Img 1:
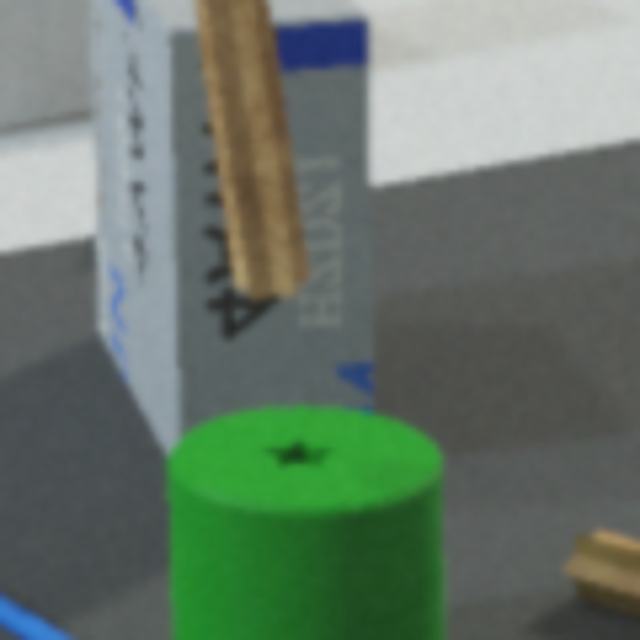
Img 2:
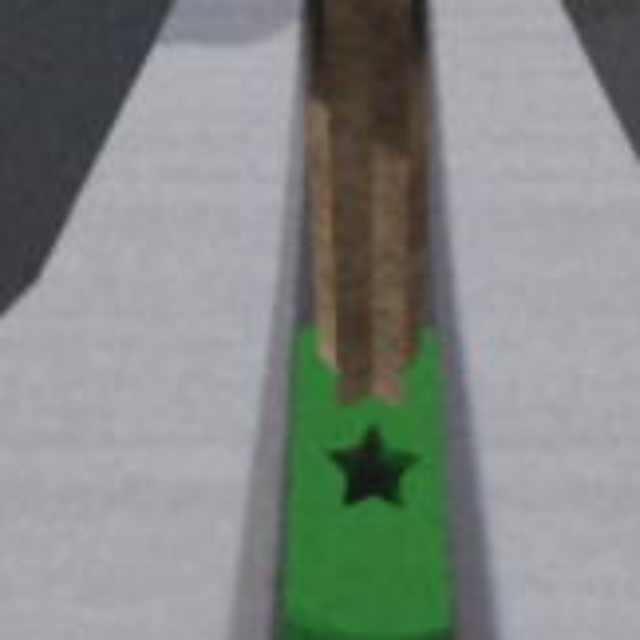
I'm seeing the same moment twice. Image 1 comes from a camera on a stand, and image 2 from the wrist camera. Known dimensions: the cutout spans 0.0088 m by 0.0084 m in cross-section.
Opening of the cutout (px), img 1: (300, 454)
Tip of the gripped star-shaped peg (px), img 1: (273, 287)
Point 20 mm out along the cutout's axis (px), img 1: (297, 291)
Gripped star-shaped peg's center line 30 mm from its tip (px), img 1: (236, 36)
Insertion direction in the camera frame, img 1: [0.08, 0.96, 0.27]
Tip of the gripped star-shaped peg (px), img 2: (370, 369)
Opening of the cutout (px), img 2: (373, 469)
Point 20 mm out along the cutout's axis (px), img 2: (402, 363)
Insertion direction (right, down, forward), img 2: [-0.11, 0.58, 0.81]
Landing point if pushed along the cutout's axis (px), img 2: (343, 480)
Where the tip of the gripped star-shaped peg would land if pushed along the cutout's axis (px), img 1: (276, 458)

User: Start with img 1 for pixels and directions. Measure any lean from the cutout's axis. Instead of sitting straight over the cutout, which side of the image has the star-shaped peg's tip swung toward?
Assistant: Right

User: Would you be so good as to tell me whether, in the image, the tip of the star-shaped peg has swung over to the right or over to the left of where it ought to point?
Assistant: It has swung 7° over to the right.

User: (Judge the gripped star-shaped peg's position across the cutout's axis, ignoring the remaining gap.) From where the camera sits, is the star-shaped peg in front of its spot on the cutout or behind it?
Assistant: in front

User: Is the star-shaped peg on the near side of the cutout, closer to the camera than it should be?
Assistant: Yes

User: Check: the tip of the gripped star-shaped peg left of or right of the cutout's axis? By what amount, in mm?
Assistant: Left, 2.7 mm

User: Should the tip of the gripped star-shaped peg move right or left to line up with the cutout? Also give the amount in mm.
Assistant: Right, 2.7 mm

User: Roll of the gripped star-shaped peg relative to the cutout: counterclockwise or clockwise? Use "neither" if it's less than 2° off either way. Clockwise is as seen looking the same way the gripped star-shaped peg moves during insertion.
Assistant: neither

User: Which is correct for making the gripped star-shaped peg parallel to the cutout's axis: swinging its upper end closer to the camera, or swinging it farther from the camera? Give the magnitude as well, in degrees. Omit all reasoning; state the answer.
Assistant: Closer, 1°
